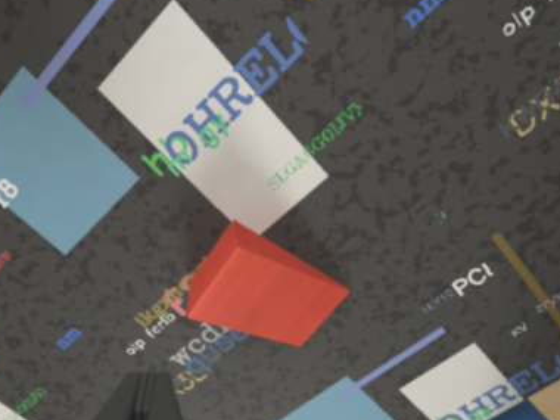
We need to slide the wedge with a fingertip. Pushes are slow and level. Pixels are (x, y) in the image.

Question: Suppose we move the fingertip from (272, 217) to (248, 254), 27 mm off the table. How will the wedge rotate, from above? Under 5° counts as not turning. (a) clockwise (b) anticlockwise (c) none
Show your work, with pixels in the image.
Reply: In the image, it goes mostly down.
The center of mass is at (255, 286). Projected to the push's height, it's at (258, 302).
The push's line passes left of the center of mass.
Pushing down, left of the center of mass, turns it counterclockwise.
Answer: b
